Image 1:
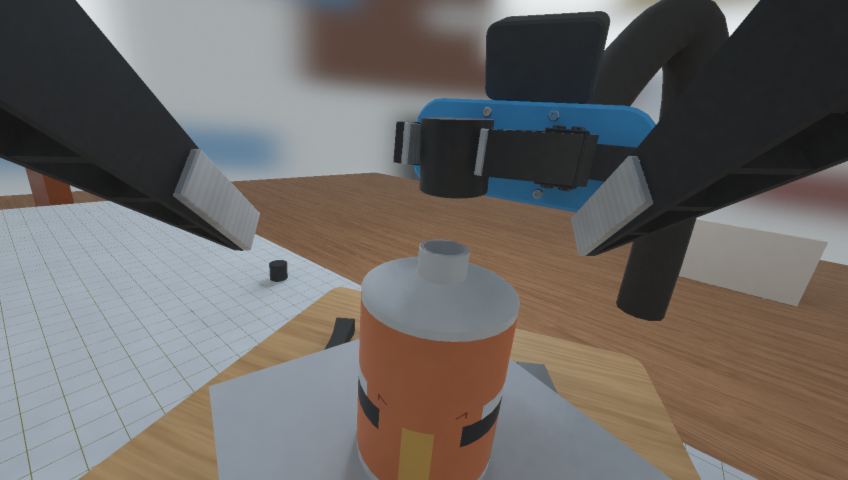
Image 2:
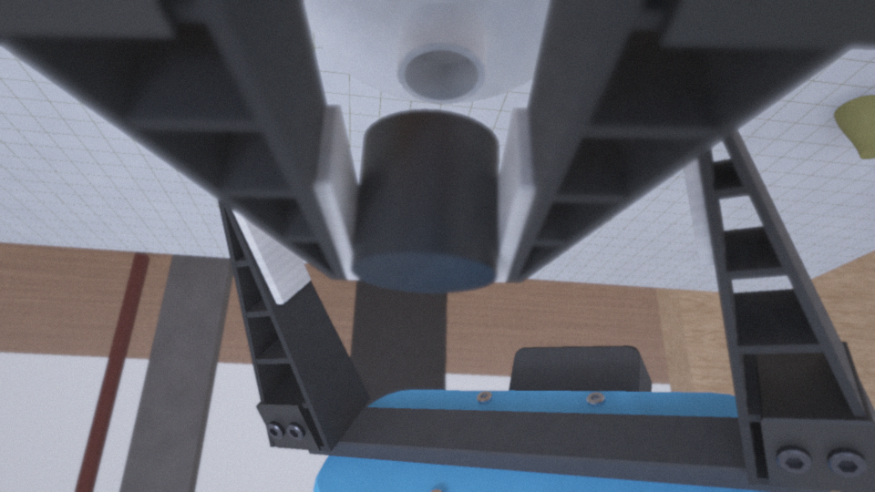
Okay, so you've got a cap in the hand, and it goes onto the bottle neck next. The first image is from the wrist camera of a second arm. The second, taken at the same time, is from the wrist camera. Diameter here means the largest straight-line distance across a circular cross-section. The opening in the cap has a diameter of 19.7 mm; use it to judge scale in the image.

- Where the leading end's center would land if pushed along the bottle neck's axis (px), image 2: (433, 57)
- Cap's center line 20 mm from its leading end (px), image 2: (425, 254)
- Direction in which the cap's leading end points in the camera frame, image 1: [-0.02, 0.93, 0.36]
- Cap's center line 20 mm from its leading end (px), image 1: (456, 130)
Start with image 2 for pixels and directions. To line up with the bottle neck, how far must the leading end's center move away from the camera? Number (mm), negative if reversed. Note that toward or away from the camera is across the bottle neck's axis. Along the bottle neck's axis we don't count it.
5.3
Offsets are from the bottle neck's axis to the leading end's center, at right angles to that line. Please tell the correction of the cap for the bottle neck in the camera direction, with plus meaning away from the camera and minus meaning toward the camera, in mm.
+5.3 mm
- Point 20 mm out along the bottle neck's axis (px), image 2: (439, 163)
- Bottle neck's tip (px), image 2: (441, 76)
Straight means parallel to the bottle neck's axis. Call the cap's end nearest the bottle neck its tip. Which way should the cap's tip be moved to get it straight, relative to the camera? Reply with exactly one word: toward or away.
away
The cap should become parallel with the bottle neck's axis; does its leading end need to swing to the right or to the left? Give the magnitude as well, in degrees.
Left, 1°
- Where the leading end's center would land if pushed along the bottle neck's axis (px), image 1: (447, 242)
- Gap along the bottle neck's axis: 19.6 mm
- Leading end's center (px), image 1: (453, 190)
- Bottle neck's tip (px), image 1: (444, 247)
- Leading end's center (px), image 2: (431, 145)
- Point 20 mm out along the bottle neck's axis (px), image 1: (450, 191)
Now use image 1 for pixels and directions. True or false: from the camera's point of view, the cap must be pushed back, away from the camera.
False
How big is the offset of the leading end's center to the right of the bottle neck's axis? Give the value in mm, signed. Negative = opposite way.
0.8
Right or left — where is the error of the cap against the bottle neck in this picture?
Right
